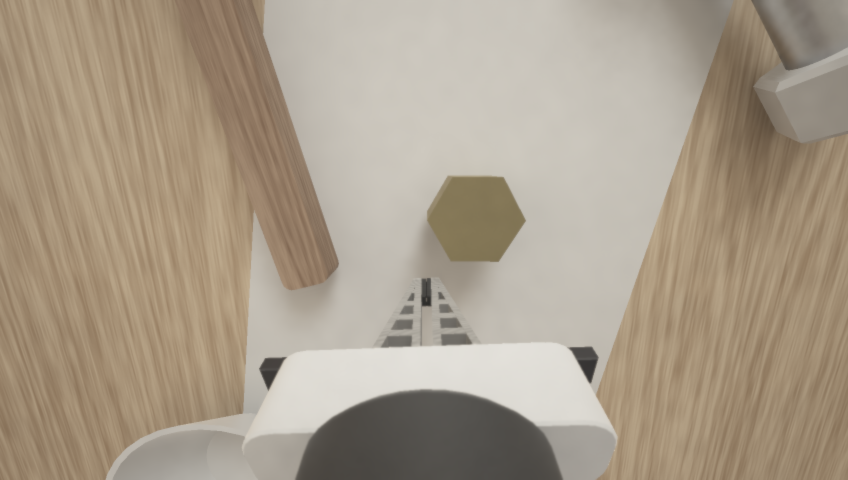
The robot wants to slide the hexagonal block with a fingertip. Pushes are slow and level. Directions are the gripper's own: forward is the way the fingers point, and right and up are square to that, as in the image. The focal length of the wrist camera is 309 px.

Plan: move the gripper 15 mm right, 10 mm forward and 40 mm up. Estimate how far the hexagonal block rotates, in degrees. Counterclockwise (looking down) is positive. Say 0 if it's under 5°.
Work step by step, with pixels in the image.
The push goes from [426, 283] to [452, 204].
In the image, it goes mostly up.
The center of mass is at [471, 215].
The push's line passes left of the center of mass.
Pushing up, left of the center of mass, turns it clockwise.
Answer: -24

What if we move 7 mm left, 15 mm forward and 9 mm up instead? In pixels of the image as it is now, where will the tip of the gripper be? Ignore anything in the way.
[414, 255]

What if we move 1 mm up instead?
[426, 281]

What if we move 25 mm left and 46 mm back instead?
[365, 351]
